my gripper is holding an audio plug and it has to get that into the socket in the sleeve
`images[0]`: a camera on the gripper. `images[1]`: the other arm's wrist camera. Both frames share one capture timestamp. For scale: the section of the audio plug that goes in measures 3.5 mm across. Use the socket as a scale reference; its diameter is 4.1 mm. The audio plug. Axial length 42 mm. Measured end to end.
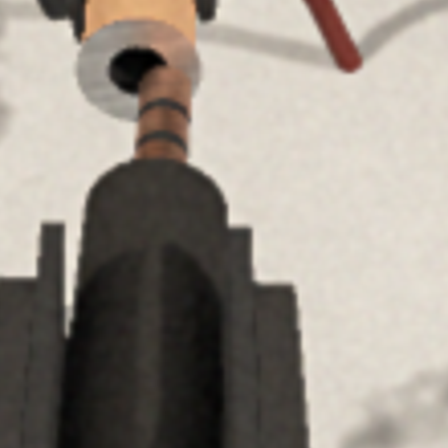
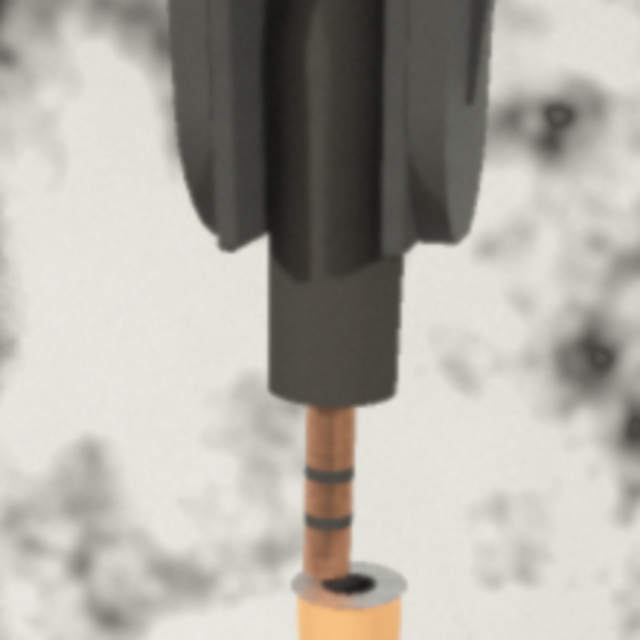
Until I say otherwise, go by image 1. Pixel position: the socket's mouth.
(138, 70)
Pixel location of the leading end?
(166, 83)
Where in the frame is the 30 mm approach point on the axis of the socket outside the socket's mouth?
(128, 385)
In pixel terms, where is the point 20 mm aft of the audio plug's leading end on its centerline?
(151, 278)
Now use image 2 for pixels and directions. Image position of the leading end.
(326, 575)
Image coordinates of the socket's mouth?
(349, 584)
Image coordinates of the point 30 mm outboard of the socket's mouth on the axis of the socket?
(349, 143)
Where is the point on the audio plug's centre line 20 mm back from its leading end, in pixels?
(335, 300)
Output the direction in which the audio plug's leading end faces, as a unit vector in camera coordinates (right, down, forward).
[-0.04, 0.88, 0.47]
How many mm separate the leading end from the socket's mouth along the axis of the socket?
0.2 mm
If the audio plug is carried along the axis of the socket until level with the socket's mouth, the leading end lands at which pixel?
(326, 577)
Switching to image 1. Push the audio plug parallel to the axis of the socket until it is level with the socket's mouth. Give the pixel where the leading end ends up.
(166, 81)
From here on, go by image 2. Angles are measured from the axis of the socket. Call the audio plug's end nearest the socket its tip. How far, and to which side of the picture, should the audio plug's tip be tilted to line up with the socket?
2° to the right
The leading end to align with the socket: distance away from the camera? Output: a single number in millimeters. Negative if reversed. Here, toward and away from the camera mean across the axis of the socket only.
-1.3
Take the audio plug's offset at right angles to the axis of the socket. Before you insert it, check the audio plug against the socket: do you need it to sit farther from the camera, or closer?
Closer
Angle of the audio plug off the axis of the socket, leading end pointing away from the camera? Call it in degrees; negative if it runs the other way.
1
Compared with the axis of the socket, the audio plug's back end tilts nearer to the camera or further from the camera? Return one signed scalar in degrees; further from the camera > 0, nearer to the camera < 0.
-1
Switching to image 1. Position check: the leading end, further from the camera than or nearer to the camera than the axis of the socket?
further
